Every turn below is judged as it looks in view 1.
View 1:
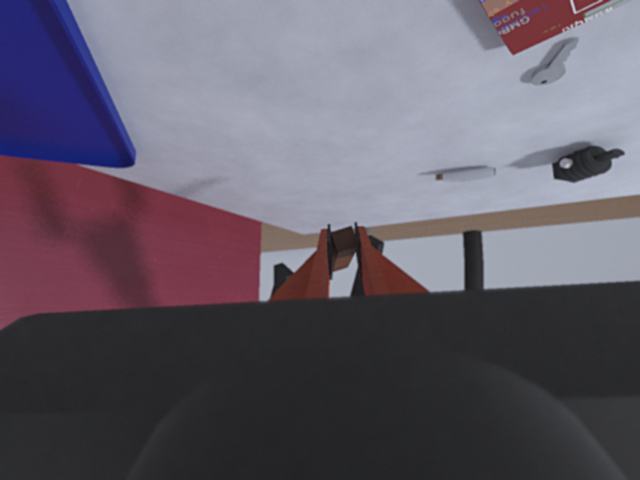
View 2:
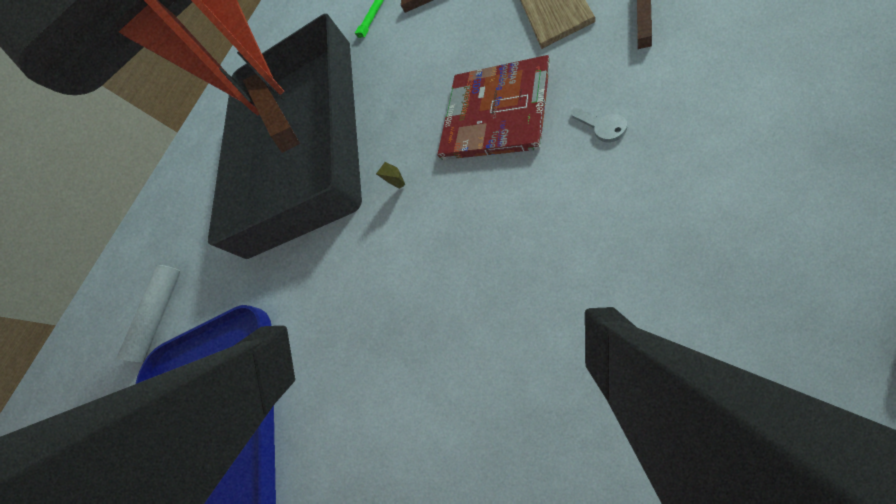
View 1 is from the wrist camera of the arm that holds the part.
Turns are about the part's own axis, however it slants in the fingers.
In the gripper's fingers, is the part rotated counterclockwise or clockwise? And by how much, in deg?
counterclockwise, 15°
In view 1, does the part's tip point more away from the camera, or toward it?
away
